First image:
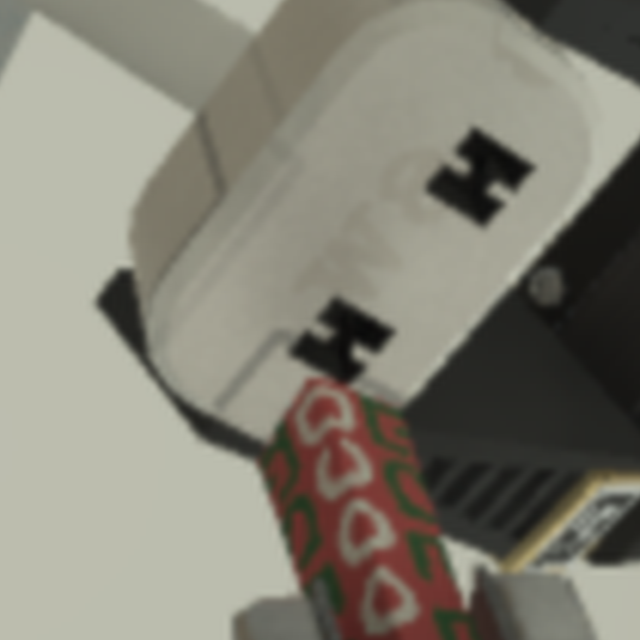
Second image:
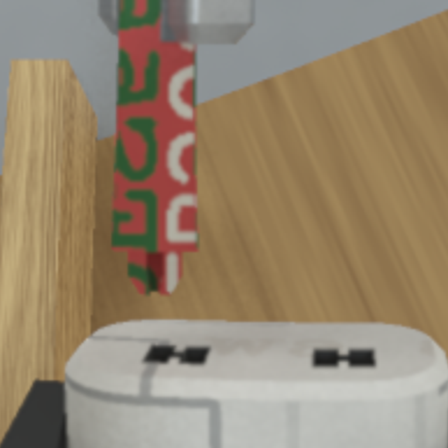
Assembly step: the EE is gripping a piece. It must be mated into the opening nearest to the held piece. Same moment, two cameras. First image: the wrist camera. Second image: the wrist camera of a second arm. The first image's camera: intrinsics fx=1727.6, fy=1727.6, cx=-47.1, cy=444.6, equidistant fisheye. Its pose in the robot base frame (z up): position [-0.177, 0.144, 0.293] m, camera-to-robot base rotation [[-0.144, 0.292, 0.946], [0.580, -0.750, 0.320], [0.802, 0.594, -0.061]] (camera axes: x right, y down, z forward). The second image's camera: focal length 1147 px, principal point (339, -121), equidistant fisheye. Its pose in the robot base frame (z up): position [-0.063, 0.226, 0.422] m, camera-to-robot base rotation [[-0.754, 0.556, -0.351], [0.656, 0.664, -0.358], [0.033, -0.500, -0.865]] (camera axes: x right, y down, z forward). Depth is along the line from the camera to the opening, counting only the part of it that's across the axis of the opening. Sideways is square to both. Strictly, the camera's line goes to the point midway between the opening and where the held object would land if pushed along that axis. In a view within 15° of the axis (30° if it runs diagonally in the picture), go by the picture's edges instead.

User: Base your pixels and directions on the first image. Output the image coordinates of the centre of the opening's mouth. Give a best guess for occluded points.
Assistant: (342, 342)
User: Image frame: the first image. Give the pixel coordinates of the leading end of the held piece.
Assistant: (314, 398)
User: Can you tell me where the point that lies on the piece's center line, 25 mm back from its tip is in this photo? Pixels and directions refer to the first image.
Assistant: (391, 625)
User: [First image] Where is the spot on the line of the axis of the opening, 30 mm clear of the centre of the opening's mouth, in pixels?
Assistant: (429, 606)
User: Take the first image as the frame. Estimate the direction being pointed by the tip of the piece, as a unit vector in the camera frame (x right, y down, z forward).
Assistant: [-0.02, -0.58, 0.81]
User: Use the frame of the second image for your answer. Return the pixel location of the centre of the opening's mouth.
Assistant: (177, 354)
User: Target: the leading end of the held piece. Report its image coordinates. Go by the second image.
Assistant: (155, 291)
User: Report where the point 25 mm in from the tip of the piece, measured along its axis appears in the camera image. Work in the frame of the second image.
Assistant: (157, 46)
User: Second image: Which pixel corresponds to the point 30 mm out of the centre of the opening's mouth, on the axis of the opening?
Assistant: (173, 58)
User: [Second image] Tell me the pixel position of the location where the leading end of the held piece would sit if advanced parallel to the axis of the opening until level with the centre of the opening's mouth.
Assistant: (156, 347)
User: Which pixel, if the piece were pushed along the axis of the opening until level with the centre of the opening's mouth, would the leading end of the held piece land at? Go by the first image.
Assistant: (300, 352)
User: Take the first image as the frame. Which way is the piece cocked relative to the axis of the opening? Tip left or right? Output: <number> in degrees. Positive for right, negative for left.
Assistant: -1
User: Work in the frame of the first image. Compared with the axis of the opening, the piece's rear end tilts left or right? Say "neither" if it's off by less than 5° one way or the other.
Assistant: neither
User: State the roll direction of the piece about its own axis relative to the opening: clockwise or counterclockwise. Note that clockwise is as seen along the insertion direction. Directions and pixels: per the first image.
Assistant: counterclockwise
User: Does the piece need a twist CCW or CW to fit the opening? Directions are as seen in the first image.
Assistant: It needs an 8° twist CW.
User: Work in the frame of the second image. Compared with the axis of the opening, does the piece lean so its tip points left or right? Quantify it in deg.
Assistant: left, 1°
